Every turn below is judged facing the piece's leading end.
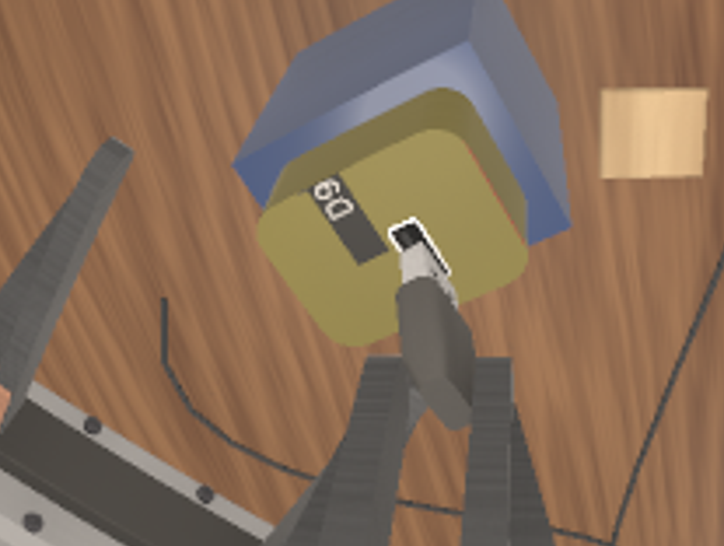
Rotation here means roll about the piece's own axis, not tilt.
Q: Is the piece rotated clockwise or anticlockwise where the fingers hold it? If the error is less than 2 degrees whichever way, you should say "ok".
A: Clockwise

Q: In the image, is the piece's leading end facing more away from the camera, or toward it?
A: Away
